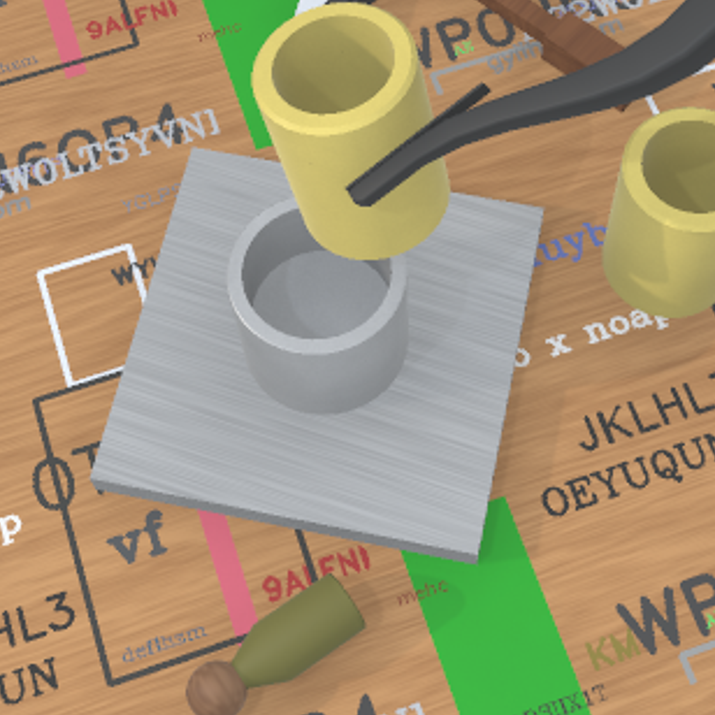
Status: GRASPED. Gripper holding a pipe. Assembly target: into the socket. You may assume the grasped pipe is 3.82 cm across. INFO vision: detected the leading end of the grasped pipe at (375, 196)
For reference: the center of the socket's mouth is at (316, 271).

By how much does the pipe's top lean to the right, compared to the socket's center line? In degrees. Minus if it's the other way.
-8.3
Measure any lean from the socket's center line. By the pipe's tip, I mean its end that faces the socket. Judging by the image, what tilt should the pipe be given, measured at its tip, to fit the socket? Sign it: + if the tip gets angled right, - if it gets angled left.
-8.3°
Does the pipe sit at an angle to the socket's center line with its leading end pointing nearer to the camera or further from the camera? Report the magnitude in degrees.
5.9 degrees nearer
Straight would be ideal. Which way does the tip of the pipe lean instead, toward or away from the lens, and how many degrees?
Toward the lens, 5.9°
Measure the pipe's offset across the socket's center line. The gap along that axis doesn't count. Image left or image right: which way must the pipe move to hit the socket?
Image left
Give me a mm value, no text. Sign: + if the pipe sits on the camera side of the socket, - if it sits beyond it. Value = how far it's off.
-13.5
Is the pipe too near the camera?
No
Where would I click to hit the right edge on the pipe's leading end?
(449, 183)
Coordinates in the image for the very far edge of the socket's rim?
(311, 206)
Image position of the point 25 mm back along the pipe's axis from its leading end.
(356, 137)
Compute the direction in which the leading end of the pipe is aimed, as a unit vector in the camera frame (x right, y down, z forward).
[0.17, 0.51, 0.84]
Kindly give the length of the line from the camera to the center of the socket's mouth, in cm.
40.1 cm
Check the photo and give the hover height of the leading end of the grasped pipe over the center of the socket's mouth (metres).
0.0119
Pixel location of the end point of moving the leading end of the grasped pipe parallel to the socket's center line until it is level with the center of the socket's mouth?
(376, 219)
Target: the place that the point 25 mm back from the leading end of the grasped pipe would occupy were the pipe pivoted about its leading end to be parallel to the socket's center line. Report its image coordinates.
(372, 144)
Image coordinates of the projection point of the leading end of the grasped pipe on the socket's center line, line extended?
(313, 249)
